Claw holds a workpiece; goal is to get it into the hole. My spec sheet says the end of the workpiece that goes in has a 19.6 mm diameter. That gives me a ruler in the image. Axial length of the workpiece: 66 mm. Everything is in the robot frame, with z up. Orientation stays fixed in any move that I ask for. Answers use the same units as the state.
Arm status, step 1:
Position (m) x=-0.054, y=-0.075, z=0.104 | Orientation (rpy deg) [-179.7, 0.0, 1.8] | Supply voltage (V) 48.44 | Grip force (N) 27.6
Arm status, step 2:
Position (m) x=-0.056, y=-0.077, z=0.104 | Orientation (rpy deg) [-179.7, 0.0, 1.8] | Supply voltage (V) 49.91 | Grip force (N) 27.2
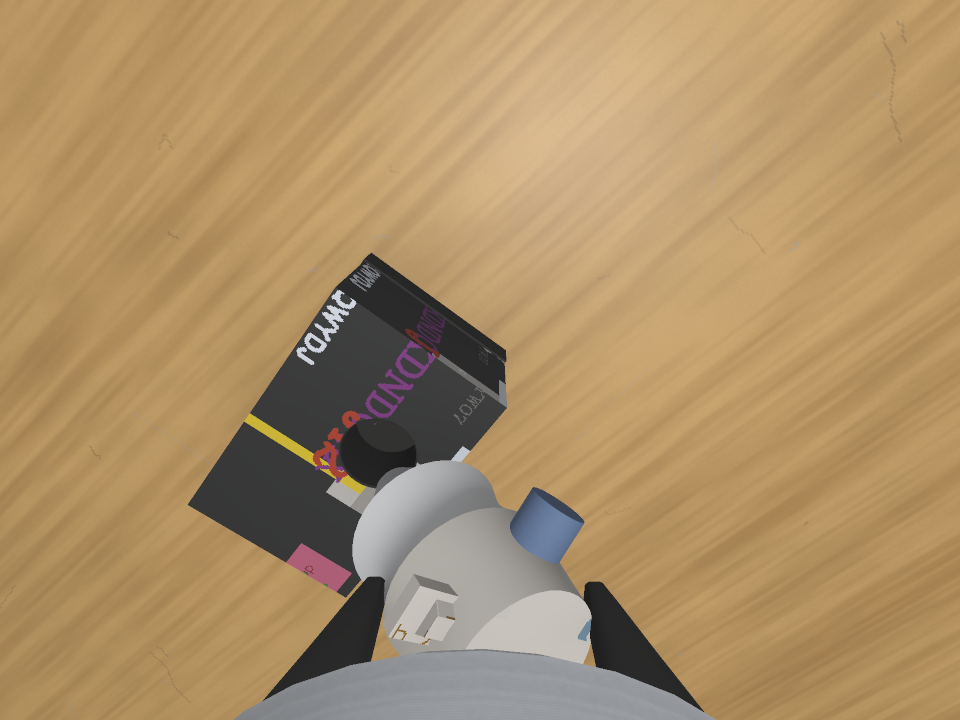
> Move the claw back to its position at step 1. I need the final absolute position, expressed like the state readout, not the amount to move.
x=-0.054, y=-0.075, z=0.104
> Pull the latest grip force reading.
27.2 N
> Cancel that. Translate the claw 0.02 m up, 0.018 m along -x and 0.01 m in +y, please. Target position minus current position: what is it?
x=-0.018, y=0.010, z=0.020
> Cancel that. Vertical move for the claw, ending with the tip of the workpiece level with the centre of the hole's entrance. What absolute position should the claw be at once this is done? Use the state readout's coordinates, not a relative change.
x=-0.056, y=-0.077, z=0.092
